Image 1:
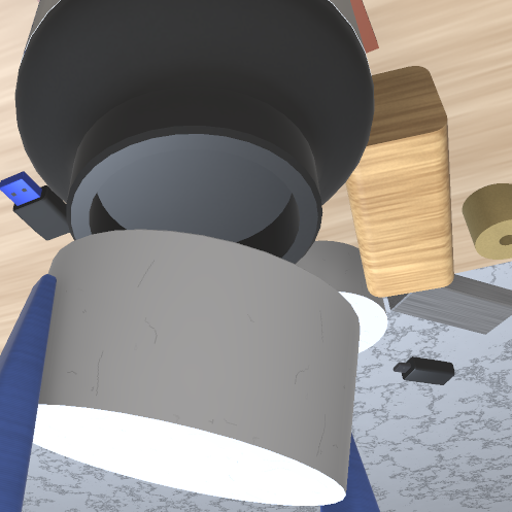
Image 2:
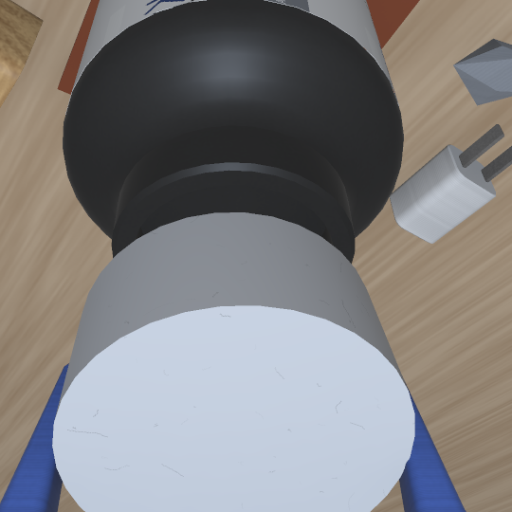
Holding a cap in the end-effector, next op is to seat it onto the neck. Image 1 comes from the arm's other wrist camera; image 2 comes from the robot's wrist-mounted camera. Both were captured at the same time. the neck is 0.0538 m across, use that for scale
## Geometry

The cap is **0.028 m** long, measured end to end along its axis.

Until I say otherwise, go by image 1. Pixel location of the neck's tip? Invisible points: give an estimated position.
[194, 226]
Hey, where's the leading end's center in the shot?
[202, 307]
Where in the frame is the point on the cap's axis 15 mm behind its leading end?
[185, 385]
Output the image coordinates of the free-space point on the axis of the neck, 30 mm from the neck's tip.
[193, 352]
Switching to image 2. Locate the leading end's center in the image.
[228, 340]
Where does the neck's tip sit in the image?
[233, 259]
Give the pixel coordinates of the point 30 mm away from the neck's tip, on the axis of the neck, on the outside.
[233, 378]
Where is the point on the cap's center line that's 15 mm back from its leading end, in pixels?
[231, 393]
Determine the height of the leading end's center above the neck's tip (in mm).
21
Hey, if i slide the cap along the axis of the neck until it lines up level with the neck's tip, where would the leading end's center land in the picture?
[228, 263]
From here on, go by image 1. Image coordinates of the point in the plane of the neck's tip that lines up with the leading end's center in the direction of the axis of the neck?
[201, 225]
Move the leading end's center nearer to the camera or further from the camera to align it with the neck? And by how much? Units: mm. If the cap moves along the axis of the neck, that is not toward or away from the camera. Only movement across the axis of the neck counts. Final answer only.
0 mm
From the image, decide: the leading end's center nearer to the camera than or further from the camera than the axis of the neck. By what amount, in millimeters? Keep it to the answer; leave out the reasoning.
0 mm
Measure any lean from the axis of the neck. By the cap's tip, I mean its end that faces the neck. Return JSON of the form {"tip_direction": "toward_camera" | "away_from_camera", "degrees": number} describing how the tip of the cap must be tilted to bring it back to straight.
{"tip_direction": "away_from_camera", "degrees": 12}
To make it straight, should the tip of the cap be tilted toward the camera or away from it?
The tip should be tilted 12° away from the camera.
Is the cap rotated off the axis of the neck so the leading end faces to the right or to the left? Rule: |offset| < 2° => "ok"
right
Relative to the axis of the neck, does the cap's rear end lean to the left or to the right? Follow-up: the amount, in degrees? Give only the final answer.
12° left
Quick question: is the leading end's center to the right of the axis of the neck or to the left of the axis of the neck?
right
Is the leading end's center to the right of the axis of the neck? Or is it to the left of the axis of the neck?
right
